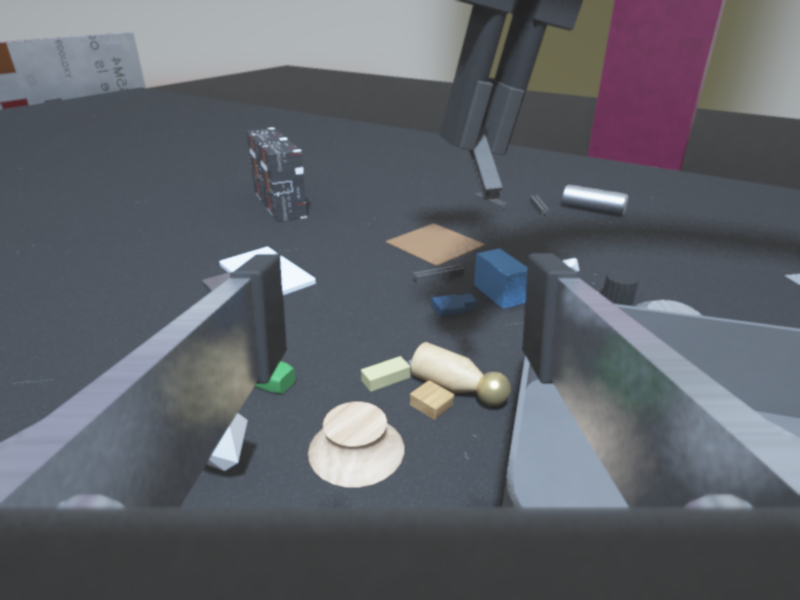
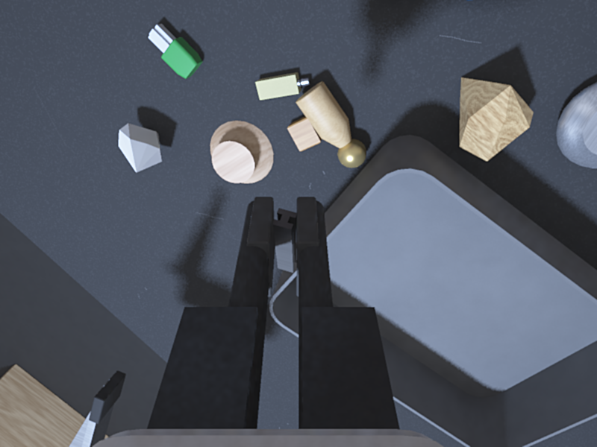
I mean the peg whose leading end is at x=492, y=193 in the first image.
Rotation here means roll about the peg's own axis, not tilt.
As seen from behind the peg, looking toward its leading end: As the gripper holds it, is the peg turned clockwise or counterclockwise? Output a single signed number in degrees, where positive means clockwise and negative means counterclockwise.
17
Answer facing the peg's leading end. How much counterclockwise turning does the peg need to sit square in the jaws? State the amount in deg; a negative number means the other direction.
-17
